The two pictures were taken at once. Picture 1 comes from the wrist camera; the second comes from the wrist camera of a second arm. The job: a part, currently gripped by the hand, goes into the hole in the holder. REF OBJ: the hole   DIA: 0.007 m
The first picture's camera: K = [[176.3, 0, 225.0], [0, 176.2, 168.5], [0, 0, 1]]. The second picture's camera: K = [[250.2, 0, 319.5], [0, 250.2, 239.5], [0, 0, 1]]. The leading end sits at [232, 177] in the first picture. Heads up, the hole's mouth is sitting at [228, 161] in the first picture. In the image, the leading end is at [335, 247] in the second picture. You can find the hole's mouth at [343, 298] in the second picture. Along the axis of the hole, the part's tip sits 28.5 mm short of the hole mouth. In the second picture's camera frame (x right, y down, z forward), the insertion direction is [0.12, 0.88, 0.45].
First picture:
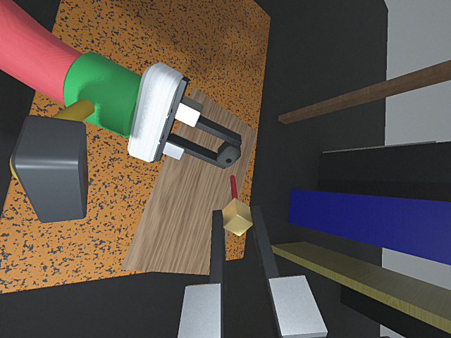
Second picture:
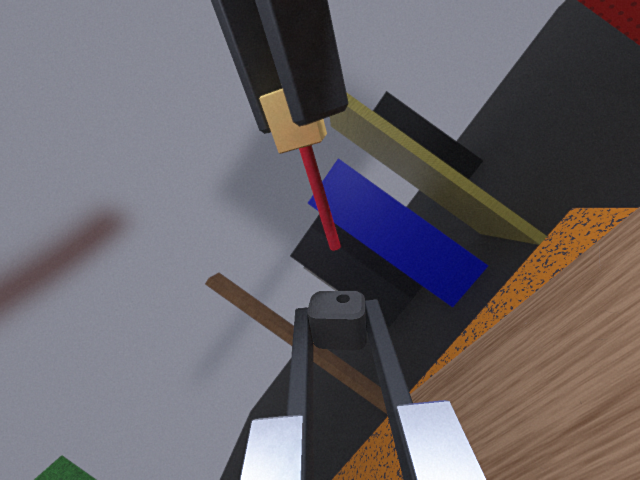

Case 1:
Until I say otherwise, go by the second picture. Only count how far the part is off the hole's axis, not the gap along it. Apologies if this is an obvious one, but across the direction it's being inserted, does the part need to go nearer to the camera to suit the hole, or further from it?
nearer
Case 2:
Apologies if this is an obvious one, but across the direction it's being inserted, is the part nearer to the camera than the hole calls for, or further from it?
further
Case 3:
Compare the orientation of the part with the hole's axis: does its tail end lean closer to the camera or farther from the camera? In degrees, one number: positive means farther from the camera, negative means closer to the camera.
-2
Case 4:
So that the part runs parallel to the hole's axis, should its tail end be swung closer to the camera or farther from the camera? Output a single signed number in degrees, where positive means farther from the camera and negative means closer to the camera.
2
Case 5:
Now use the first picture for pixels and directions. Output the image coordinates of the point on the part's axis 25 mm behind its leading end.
[234, 190]
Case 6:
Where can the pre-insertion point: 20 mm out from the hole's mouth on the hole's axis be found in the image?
[228, 171]
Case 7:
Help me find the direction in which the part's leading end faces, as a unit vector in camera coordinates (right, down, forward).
[-0.03, -0.50, 0.87]
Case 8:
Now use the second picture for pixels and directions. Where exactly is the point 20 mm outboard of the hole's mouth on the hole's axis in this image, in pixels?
[339, 266]
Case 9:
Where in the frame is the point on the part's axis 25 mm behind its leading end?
[321, 200]
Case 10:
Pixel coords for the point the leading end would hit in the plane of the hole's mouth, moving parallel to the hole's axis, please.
[340, 293]
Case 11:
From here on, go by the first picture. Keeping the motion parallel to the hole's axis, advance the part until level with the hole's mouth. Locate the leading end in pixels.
[232, 161]
